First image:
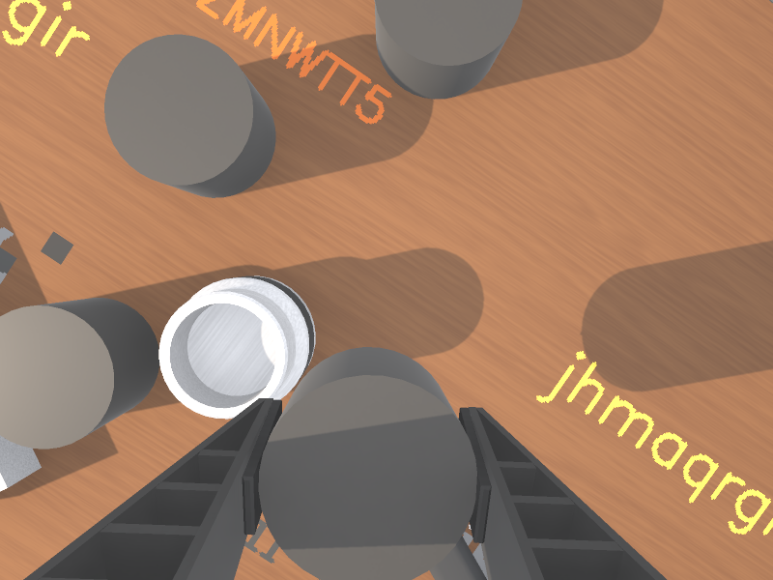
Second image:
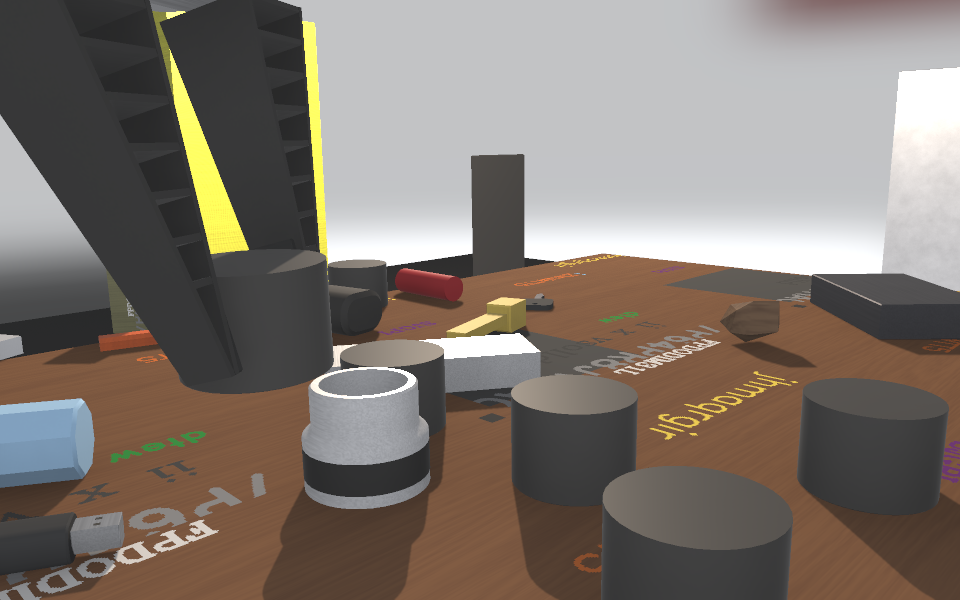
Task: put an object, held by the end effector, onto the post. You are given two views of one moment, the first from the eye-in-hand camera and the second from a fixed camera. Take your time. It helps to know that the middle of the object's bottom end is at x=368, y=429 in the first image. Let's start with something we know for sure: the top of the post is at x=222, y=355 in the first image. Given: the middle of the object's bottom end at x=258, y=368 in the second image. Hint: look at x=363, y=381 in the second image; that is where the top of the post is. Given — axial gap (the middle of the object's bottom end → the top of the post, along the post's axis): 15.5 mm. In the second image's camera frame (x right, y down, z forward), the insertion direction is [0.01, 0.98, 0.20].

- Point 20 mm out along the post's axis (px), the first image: x=195, y=372
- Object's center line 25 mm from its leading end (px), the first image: x=368, y=472
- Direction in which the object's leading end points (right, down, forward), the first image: [-0.04, -0.05, 1.00]
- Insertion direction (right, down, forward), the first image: [-0.01, -0.05, 1.00]
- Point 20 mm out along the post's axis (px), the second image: x=360, y=321
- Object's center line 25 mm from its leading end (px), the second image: x=249, y=279
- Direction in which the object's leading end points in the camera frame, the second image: [0.03, 0.97, 0.23]
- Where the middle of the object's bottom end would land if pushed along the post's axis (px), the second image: x=262, y=422
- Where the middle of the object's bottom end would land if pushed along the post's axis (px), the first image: x=370, y=410
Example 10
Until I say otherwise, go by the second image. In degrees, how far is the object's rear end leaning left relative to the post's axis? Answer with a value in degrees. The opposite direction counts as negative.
+1
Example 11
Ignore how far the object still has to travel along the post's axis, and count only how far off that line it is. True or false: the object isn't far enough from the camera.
True
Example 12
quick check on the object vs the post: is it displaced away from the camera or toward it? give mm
toward the camera, 30 mm
